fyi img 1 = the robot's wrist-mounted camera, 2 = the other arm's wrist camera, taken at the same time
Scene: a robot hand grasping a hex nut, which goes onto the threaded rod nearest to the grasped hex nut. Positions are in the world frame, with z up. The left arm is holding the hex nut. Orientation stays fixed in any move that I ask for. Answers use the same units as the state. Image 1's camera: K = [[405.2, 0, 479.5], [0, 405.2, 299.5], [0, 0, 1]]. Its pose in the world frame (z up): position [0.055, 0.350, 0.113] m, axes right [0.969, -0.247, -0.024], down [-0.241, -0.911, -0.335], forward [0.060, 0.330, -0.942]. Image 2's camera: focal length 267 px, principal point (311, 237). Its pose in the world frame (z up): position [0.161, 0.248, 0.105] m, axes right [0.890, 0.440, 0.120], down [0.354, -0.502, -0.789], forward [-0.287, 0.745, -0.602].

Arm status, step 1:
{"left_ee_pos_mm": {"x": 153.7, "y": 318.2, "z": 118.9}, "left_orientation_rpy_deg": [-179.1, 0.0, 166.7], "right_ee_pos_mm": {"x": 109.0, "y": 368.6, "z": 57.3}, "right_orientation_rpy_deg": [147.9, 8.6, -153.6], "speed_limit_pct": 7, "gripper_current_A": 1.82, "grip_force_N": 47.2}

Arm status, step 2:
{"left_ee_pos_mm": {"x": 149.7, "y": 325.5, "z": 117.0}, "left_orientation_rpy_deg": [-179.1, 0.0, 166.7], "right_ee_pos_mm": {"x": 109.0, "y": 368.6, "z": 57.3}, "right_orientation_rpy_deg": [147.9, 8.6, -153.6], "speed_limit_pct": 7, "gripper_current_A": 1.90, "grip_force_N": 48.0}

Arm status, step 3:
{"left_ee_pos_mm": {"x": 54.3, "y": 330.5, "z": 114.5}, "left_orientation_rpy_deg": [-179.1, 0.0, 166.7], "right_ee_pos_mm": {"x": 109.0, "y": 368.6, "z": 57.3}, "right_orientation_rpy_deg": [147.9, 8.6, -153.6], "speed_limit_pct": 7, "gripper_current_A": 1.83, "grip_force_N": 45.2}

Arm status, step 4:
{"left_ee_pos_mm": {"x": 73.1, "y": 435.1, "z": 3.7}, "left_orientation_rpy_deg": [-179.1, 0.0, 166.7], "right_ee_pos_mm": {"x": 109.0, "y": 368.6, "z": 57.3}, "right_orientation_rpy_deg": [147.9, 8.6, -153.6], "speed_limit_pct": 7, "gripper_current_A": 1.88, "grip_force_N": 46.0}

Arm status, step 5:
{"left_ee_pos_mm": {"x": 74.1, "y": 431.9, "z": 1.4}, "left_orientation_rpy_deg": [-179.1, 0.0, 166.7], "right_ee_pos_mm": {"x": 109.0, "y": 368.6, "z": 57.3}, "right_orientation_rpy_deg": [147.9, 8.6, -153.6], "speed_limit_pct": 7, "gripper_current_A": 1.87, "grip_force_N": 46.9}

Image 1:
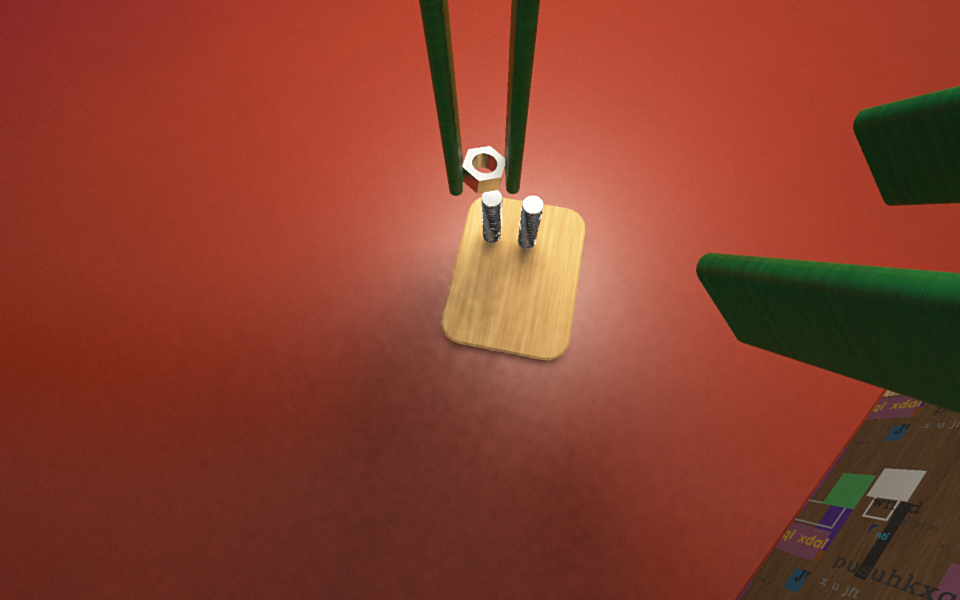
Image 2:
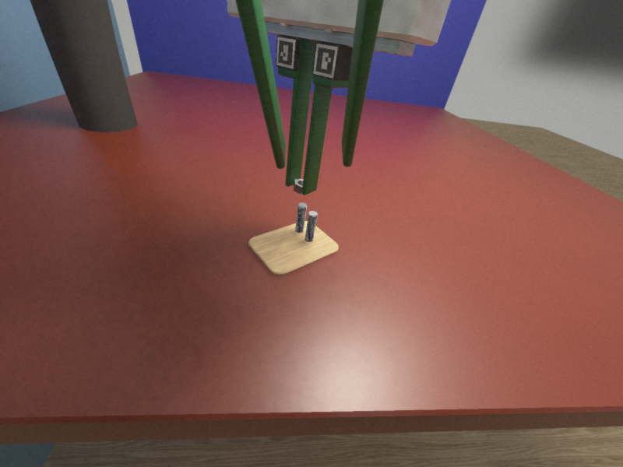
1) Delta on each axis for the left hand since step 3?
{"x": 19.8, "y": 101.4, "z": -113.1}
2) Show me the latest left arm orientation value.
[-179.1, 0.0, 166.7]
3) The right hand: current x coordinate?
109.0 mm
